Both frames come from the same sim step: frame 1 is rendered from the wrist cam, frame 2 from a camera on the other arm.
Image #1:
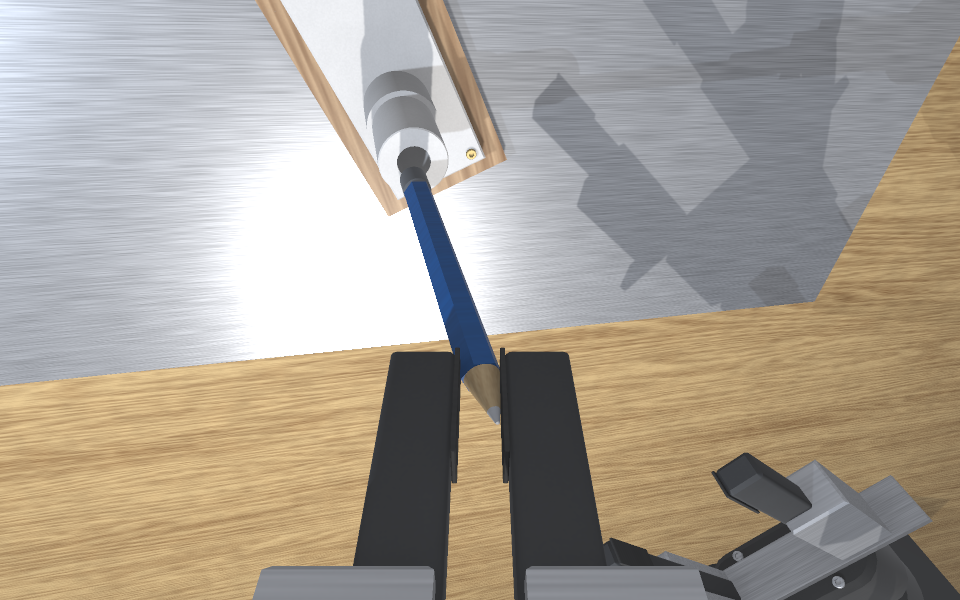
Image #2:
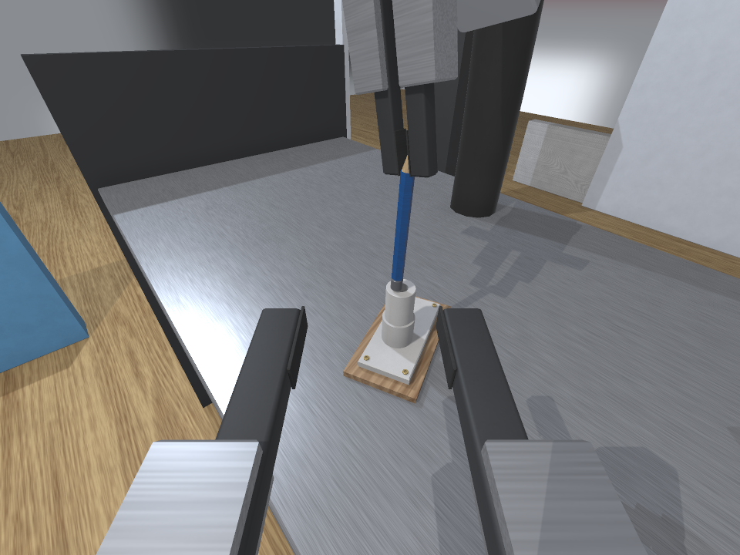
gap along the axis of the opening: 1 mm
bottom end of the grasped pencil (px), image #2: (396, 288)
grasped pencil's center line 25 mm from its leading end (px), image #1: (425, 213)
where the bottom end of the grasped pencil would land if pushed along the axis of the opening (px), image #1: (412, 176)
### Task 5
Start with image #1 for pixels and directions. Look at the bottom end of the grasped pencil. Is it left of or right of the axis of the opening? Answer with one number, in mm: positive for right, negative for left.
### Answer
-2
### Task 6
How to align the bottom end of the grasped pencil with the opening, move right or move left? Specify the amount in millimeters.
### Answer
2 mm right
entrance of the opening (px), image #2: (401, 287)
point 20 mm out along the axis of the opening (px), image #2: (402, 267)
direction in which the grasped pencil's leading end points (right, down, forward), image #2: [-0.03, 0.78, 0.63]
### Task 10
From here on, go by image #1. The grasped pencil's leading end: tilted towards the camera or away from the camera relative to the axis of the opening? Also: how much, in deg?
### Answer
0.8 deg towards
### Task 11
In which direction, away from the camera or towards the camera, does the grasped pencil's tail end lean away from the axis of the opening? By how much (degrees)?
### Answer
0.8 deg away
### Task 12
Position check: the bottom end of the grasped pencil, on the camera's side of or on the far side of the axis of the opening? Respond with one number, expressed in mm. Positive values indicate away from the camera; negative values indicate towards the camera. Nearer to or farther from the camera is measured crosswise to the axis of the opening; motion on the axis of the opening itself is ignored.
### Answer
5
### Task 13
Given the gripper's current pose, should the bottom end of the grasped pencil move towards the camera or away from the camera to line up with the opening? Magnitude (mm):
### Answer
5 mm towards
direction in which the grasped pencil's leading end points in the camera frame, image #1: [-0.25, -0.61, 0.75]
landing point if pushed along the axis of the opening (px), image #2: (396, 289)
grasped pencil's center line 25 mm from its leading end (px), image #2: (398, 263)
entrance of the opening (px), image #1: (413, 162)
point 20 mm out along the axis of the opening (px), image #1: (421, 189)
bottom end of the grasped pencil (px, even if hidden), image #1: (412, 178)
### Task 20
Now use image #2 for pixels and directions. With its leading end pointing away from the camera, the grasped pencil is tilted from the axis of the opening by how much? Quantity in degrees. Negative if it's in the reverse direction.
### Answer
1.6
